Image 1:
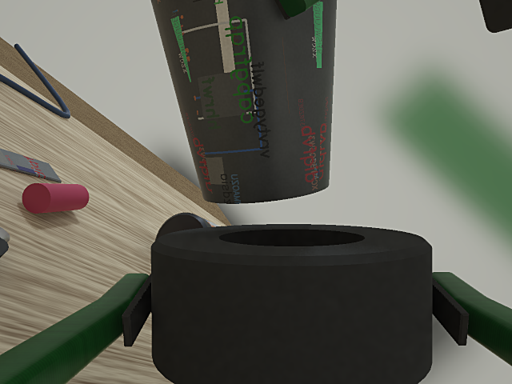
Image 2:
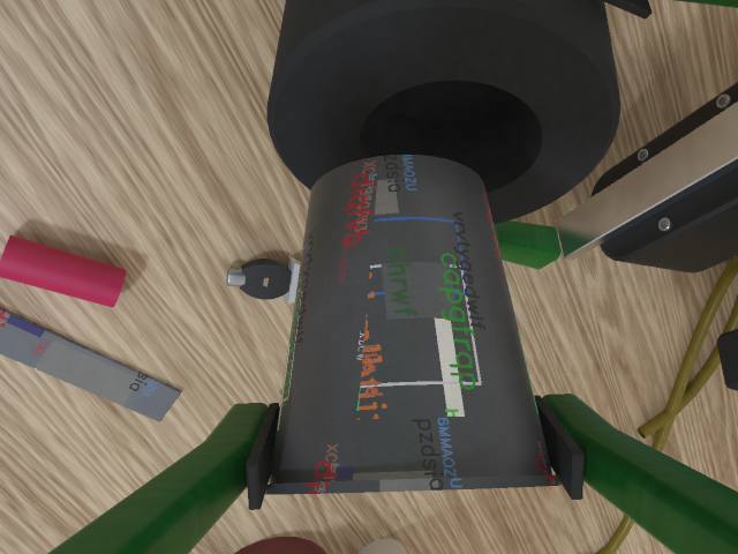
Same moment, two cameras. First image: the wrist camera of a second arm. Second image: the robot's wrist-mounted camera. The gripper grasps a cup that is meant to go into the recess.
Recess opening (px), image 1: (290, 236)
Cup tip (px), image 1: (265, 190)
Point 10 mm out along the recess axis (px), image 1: (290, 205)
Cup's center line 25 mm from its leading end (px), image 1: (258, 118)
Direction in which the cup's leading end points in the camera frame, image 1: [0.11, 0.98, 0.16]
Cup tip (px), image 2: (397, 197)
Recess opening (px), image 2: (449, 146)
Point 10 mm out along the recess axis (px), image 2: (449, 178)
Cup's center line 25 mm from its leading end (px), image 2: (401, 291)
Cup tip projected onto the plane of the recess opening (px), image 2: (399, 150)
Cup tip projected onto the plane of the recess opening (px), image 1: (266, 233)
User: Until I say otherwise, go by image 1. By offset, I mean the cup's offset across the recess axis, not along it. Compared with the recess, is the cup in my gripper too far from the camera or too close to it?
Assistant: It's too far from the camera.
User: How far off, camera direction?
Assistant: 10.2 mm too far from the camera.
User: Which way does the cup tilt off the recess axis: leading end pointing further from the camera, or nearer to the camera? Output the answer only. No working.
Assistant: Further
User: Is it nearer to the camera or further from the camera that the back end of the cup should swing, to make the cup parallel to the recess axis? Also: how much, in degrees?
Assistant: Further, 9°
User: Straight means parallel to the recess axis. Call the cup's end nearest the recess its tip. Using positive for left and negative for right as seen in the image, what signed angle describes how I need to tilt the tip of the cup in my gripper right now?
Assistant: 6°
